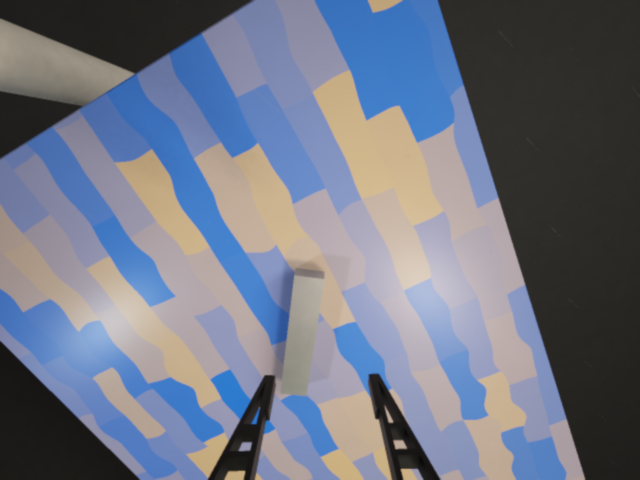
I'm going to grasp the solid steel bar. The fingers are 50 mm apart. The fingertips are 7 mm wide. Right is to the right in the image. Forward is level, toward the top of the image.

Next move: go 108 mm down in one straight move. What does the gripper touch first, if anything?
Nothing
